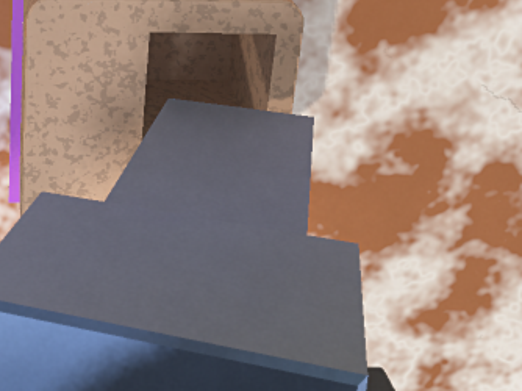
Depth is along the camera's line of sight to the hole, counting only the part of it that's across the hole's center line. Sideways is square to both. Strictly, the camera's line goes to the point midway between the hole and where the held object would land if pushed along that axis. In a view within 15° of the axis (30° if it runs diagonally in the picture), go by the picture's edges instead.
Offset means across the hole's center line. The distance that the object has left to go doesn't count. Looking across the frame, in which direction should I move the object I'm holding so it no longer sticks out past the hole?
To the right.
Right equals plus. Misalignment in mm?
-2.8 mm
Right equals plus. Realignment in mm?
2.8 mm
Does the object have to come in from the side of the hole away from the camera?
Yes
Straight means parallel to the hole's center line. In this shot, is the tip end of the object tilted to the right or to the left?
It's tilted to the right.
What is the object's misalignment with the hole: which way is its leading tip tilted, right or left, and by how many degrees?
Right, 13 degrees
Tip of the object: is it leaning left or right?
Right.
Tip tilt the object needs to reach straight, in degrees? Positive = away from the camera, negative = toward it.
-17°
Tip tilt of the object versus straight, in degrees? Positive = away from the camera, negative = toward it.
+17°
